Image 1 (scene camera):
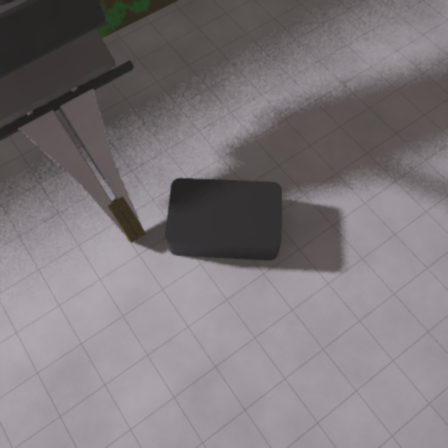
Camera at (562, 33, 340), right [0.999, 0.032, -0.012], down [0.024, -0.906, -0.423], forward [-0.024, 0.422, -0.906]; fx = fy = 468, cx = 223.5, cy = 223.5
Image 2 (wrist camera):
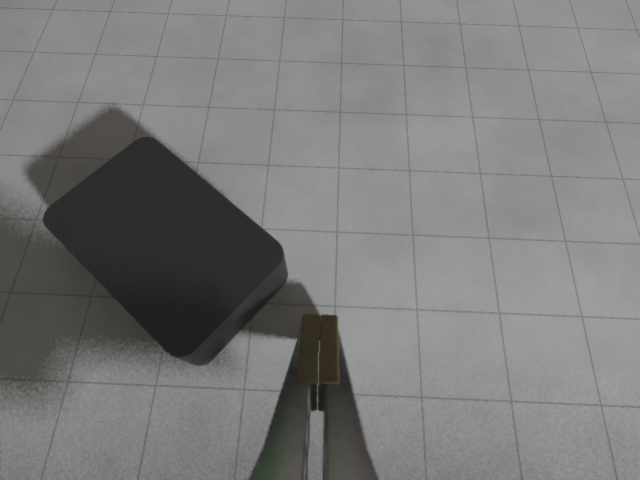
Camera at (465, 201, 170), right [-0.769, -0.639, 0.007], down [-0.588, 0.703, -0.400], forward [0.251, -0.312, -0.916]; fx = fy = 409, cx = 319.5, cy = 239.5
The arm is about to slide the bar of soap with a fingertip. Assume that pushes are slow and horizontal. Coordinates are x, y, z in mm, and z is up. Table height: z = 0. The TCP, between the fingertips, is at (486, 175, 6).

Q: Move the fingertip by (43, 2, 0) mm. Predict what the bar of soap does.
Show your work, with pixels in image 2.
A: The push goes from (319, 327) to (238, 265).
In image 2, it goes mostly left.
The center of mass is at (171, 246). Projected to the push's height, it's at (177, 252).
The push's line passes above the center of mass.
Pushing left, above the center of mass, turns it counterclockwise.
Answer: It slides, and turns counterclockwise by about 10° (seen from above).

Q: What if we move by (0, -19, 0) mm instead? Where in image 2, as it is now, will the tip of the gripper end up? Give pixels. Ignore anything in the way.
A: (348, 291)
